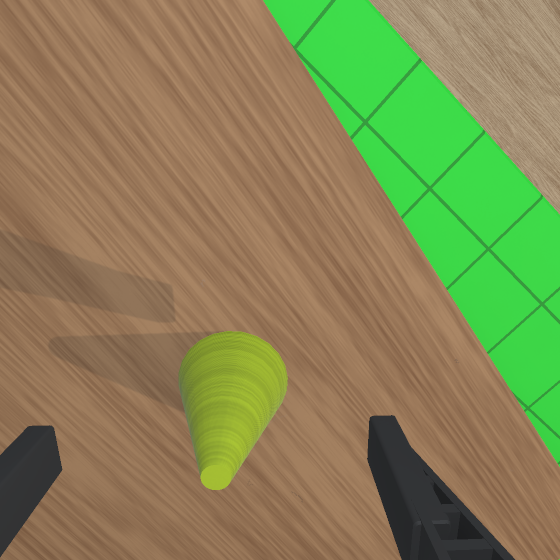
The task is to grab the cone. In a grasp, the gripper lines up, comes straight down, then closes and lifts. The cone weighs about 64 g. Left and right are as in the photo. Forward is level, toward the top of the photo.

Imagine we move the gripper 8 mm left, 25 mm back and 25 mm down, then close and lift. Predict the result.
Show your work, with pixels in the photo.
Open fingertips: [80, 458] and [329, 450]
Their height above the table: 46 mm
Way in: clear.
The fingers overlap it by 20 mm from their tips.
Width at the pads: 24 mm
Once gripped, the pads press on it about 20° from head-on.
Weight: about 64 g
Center of mass: [229, 403], 5 mm horizontally from the middle of where it's gripped
The pads can hold that.
Answer: It's held firmly, and lifts cleanly.
